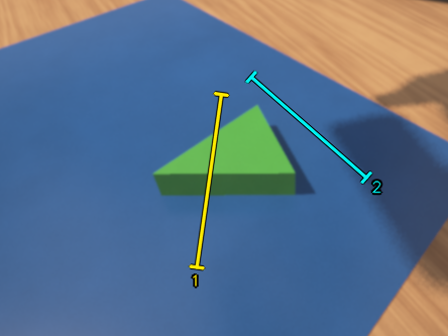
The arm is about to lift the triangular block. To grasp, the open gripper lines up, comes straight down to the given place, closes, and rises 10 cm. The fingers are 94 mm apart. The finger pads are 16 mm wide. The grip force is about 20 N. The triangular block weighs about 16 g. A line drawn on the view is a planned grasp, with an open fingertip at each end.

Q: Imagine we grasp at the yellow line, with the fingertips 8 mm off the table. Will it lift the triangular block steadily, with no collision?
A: Yes
